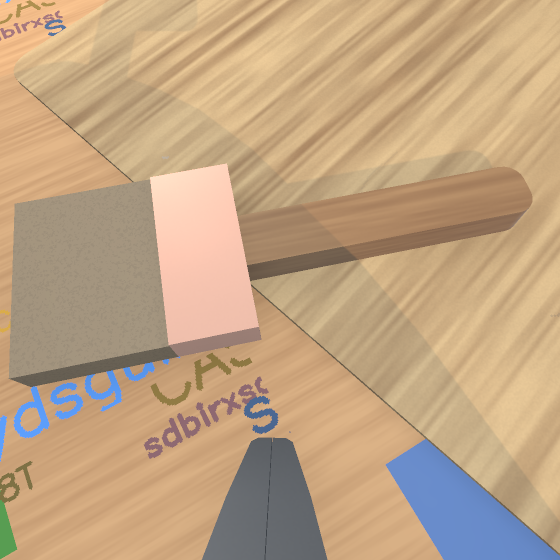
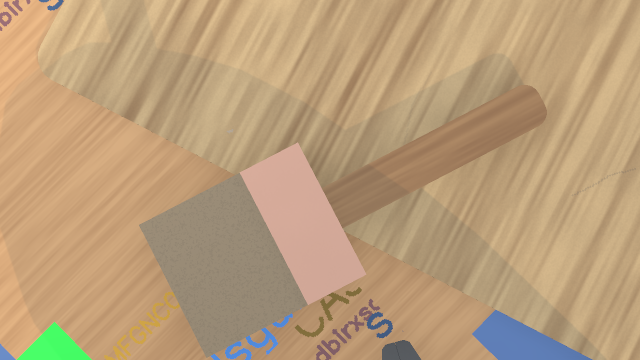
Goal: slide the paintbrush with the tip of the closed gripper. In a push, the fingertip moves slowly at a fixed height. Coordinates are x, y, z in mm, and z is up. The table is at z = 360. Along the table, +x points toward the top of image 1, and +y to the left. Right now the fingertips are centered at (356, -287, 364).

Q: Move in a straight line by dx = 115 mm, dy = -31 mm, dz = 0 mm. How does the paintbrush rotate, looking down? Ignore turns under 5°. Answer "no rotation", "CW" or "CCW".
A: CCW
